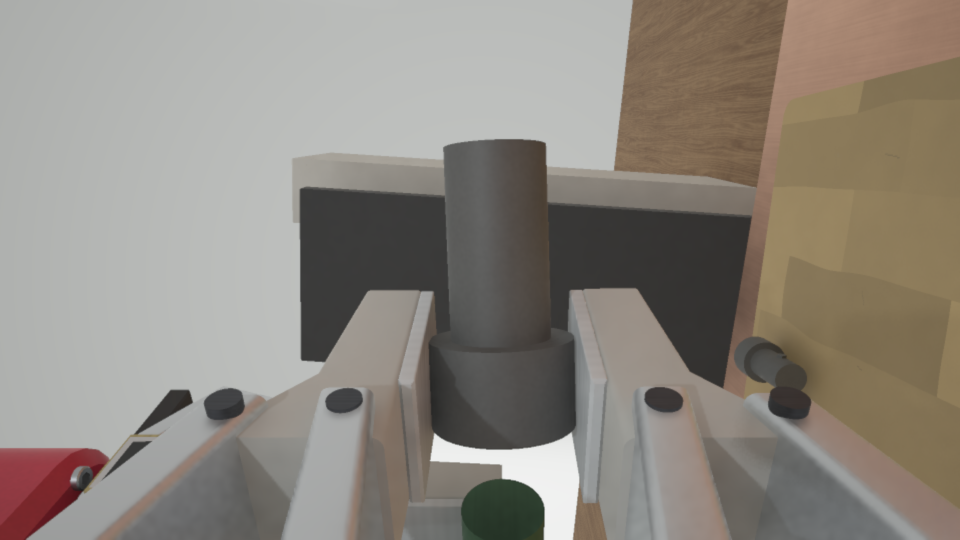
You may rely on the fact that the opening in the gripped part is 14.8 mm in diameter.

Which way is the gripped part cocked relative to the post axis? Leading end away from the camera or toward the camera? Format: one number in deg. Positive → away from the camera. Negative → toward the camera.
-20

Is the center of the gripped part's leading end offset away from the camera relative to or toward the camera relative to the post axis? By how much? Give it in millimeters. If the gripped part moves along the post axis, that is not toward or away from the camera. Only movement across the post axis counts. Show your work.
Leading end at x=503, y=424, post at x=503, y=508
Gap along the axis ≈ 14.4 mm
Pushed straight on, it lands at x=504, y=488
Its miss has a component of 20.2 px away from the camera
Scale that way ≈ 4.26 px/mm
Offset = 20.2 / 4.26 = 4.7 mm
Answer: 4.7 mm away

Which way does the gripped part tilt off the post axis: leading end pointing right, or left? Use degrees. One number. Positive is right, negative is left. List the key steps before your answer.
Leading end at x=503, y=424
30 mm back along its center line: x=497, y=247
If it were straight, that would be at x=502, y=262
The difference has a component of 4.5 px left
At about 6.35 px/mm, that's 4.5 / 6.35 = 0.7 mm
Its back end leans asin(0.7 / 30) = 1° that way, so its leading end points right
Answer: 1
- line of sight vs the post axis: 44°
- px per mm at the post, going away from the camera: 4.4
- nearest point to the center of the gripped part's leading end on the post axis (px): x=502, y=443
